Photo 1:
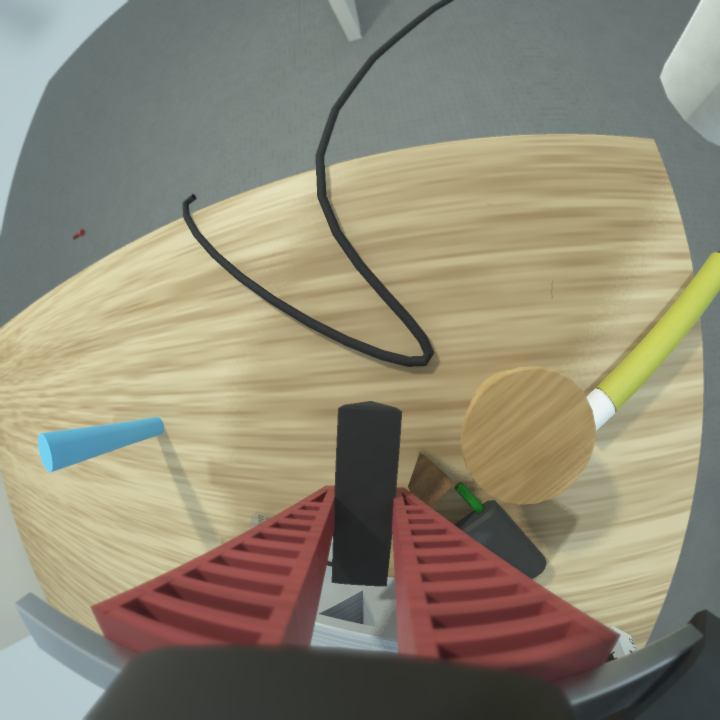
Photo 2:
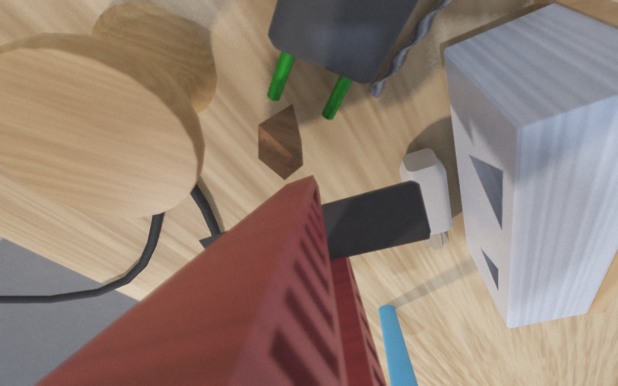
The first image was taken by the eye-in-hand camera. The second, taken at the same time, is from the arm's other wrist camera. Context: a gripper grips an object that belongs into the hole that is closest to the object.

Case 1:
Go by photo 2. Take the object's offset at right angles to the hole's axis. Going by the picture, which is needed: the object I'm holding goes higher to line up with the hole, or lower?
lower
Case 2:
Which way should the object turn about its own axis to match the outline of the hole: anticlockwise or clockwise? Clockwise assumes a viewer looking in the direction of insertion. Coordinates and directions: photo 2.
clockwise
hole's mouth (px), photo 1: [353, 610]
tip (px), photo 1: [359, 578]
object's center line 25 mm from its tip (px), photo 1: [363, 525]
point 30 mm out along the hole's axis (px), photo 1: [354, 556]
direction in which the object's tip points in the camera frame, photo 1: [-0.05, 1.00, 0.00]
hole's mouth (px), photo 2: [489, 185]
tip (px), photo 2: [421, 199]
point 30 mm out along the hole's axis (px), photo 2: [387, 216]
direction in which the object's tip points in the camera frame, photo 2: [0.93, -0.27, -0.26]
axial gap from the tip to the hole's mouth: 18.8 mm
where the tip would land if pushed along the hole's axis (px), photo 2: [488, 178]
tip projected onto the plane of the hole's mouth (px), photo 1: [358, 610]
